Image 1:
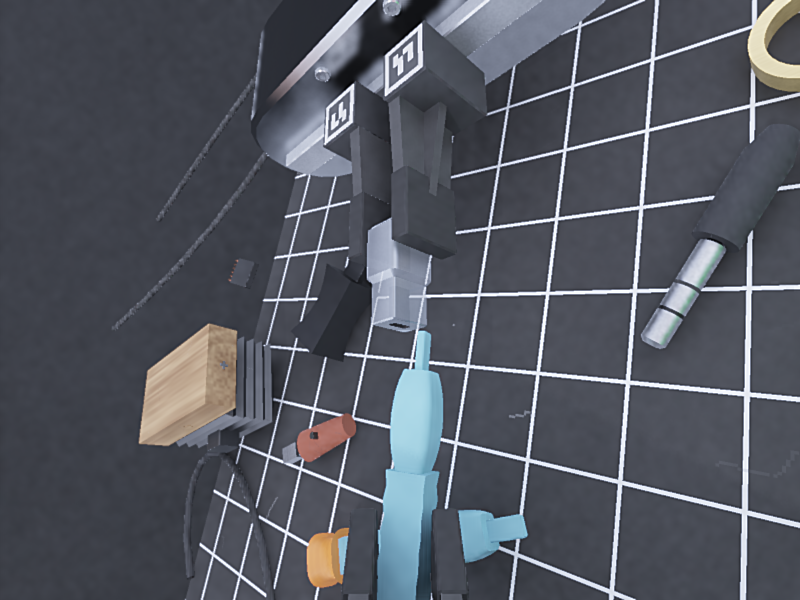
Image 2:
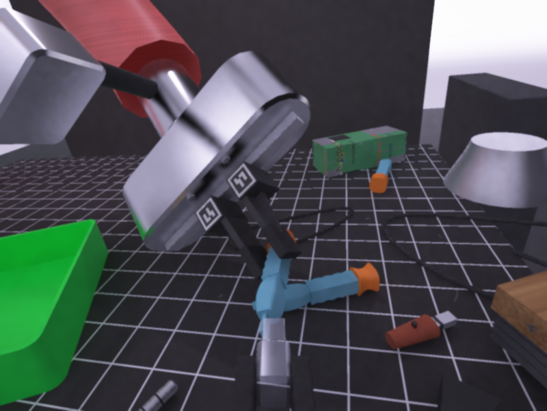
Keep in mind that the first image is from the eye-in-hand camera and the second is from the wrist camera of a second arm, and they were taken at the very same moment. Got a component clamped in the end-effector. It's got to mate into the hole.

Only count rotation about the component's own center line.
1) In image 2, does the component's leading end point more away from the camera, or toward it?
Toward

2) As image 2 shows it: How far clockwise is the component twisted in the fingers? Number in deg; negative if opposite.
+22
